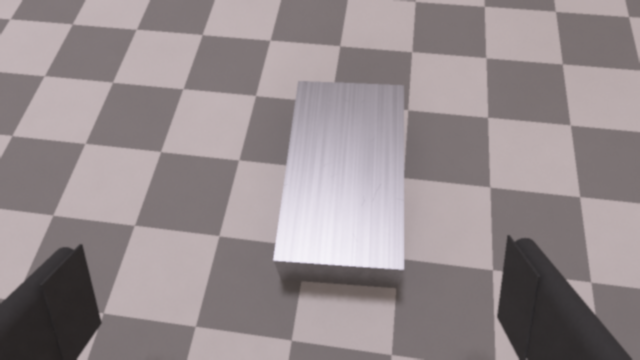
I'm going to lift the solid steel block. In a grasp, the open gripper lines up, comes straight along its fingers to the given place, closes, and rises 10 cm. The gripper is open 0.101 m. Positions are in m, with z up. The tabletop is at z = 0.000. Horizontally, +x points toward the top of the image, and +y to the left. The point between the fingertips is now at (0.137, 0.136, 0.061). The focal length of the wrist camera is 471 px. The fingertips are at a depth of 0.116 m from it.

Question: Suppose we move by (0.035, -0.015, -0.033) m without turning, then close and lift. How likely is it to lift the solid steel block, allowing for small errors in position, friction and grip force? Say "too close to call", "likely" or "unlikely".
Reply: too close to call

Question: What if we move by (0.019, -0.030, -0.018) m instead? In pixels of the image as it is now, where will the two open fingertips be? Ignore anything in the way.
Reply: (233, 238) and (575, 231)
